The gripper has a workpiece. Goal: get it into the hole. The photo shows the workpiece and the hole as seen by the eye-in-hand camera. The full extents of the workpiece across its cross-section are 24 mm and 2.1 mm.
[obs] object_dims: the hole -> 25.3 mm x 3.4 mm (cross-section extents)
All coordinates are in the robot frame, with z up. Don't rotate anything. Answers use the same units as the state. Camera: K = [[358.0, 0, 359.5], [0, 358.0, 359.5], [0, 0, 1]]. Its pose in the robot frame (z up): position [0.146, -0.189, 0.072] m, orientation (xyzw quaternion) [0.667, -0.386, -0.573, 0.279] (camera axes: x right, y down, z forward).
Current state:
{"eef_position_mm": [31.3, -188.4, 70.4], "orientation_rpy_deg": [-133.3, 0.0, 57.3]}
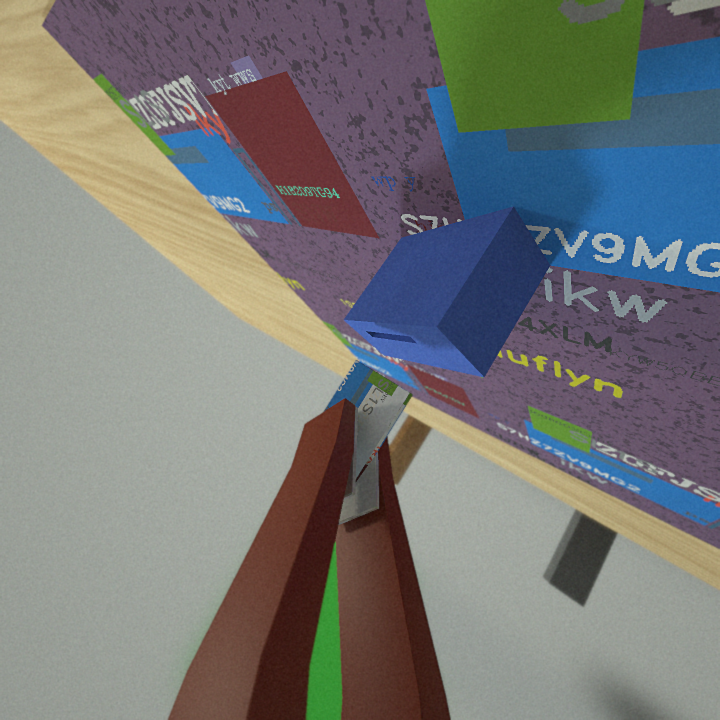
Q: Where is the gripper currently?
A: [31.3, -188.4, 70.4]

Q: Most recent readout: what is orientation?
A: [-133.3, 0.0, 57.3]

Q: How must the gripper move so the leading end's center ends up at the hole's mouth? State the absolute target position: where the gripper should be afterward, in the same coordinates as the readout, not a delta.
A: [28.2, -183.4, 58.0]
